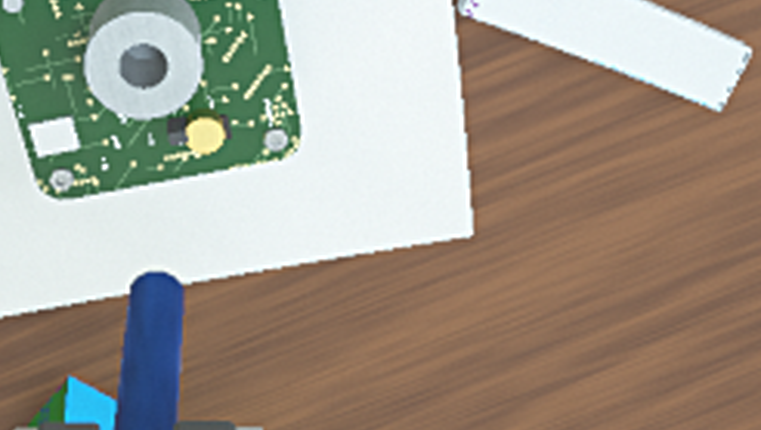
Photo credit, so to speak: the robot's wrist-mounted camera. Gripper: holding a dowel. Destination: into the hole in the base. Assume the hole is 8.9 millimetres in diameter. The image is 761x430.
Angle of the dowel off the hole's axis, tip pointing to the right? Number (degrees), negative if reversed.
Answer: 3
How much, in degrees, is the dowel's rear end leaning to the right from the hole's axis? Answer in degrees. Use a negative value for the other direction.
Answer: -3
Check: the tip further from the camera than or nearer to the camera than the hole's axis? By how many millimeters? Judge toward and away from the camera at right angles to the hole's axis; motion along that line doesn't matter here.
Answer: 19.7 mm further
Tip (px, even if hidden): x=157, y=289
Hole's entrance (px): x=143, y=66
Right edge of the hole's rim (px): x=168, y=67
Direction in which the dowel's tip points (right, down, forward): [0.04, -0.66, 0.75]
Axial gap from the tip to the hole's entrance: 42.6 mm
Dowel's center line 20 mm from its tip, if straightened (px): x=156, y=366
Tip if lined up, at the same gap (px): x=139, y=178
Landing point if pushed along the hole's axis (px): x=158, y=163
